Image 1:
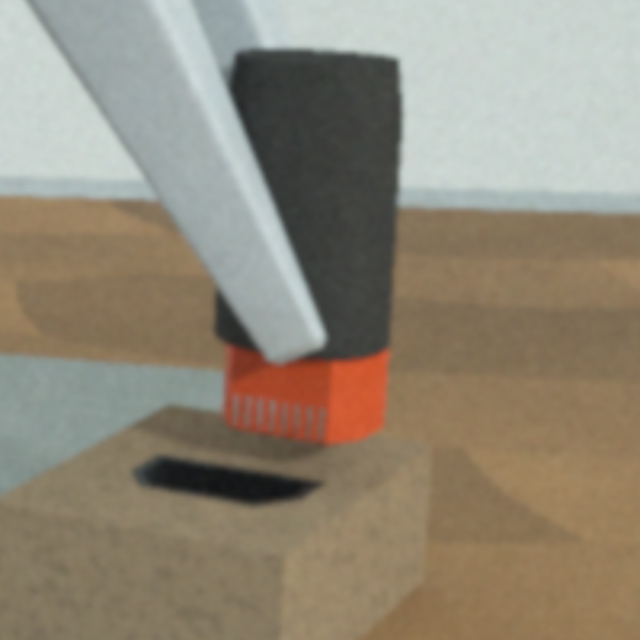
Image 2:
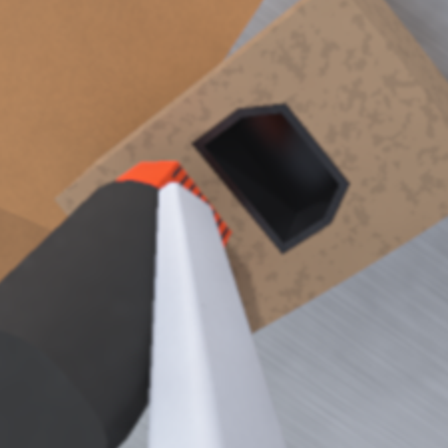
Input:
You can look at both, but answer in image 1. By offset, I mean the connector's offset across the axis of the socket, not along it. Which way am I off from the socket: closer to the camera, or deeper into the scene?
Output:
Deeper into the scene.
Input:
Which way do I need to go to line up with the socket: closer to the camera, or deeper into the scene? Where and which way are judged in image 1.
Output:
Closer to the camera.
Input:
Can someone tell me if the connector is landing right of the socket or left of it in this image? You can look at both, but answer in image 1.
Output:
It's landing right of it.
